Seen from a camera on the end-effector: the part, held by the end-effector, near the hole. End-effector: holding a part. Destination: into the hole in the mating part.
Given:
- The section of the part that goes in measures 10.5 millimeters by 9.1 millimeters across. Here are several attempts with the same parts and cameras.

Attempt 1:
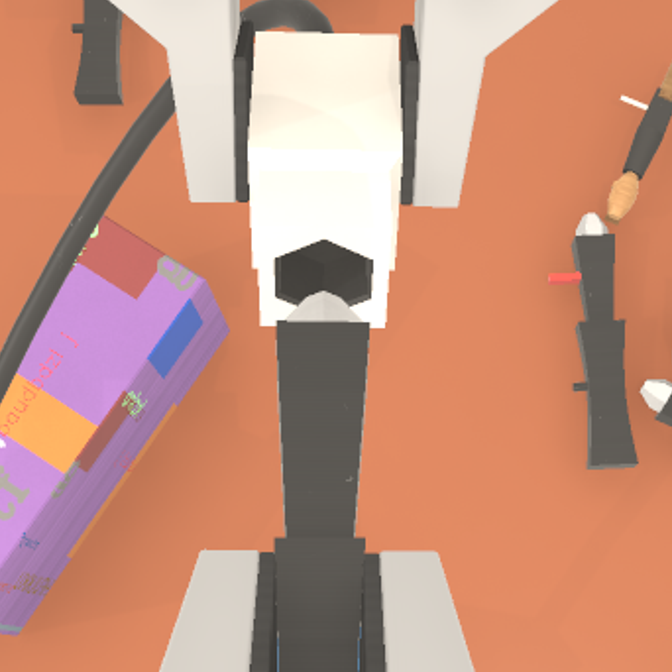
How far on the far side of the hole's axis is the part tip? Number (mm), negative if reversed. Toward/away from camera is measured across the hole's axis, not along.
0
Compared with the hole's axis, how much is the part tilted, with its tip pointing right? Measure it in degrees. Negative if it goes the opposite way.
0
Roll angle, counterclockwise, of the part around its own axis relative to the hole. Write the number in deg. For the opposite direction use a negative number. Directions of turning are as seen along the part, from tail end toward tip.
0
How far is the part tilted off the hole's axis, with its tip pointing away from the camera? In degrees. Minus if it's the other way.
0
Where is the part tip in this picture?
(323, 304)
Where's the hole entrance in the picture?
(323, 279)
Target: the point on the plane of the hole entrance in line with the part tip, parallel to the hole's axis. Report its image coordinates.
(323, 279)

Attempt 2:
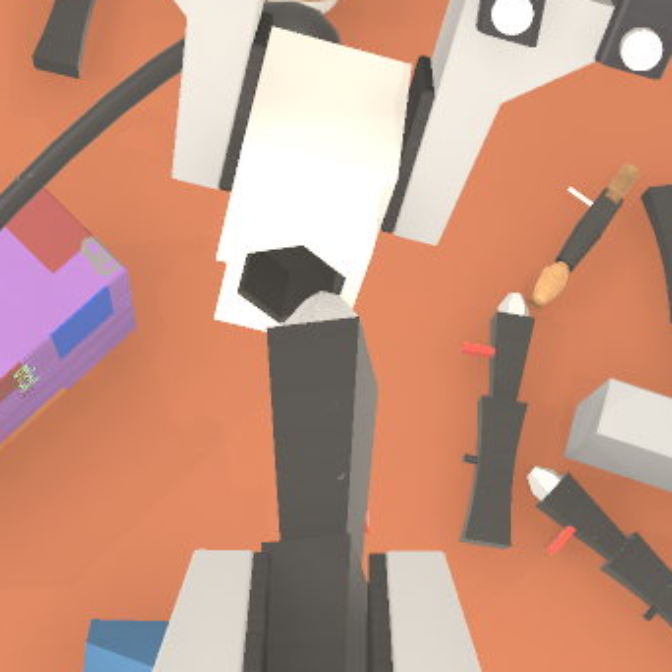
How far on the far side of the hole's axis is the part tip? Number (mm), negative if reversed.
+2
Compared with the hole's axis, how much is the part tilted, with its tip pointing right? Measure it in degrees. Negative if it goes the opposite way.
-6
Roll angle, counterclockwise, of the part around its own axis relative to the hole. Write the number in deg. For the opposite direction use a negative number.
+24
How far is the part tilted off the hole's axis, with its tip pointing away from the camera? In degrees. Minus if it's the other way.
-2
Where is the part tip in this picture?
(324, 304)
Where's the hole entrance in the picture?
(290, 285)
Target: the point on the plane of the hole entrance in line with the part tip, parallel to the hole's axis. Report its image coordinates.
(325, 301)
